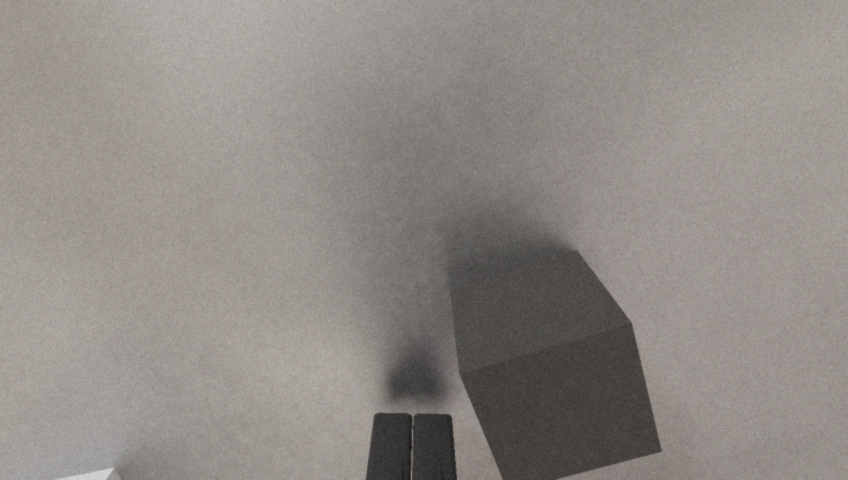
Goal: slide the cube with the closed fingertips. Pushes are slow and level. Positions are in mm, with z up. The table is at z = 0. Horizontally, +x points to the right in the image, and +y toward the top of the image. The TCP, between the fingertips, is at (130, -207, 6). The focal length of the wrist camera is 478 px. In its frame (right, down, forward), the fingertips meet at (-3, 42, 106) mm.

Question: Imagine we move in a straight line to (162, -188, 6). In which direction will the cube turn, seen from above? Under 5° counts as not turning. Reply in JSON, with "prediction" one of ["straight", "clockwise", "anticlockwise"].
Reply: {"prediction": "anticlockwise"}
